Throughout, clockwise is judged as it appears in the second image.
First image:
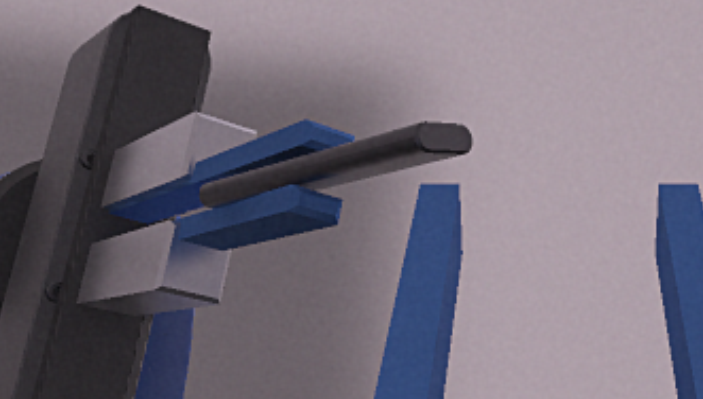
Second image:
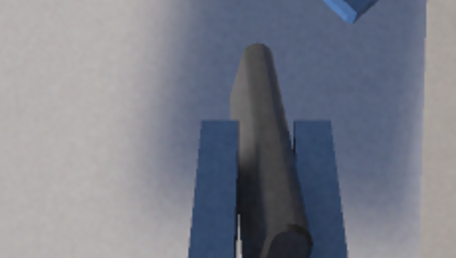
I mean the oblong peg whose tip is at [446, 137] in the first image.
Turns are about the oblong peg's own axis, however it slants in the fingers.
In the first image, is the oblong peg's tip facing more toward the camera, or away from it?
toward
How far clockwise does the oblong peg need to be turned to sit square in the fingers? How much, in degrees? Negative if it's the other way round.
-16
